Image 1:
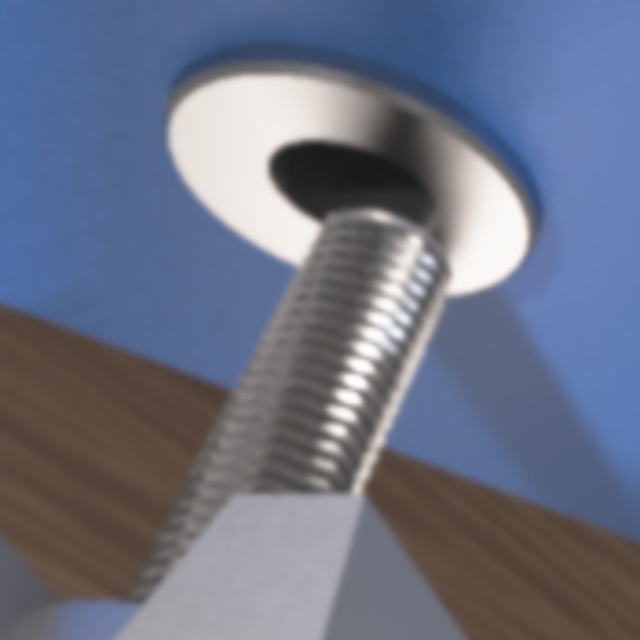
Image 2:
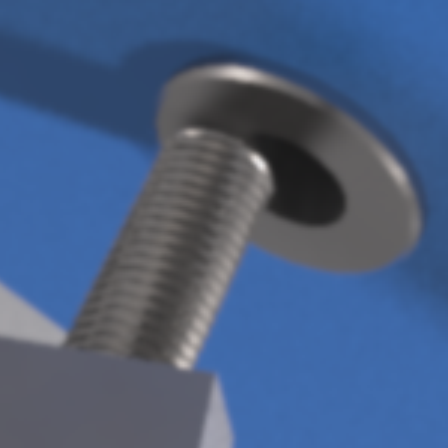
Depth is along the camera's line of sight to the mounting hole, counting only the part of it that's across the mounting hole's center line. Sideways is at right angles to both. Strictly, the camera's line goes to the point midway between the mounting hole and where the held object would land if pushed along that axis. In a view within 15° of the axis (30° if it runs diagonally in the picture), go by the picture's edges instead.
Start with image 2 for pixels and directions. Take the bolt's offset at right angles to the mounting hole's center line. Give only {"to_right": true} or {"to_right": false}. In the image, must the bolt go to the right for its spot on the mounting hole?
{"to_right": true}
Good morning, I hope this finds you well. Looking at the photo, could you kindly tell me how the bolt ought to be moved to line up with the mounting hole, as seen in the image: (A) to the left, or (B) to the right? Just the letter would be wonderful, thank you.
B
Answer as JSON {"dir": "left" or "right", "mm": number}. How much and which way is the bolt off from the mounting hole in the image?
{"dir": "left", "mm": 3.2}
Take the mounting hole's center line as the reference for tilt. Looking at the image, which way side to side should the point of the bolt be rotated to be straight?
Right
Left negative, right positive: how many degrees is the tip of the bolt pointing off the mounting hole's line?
-7°
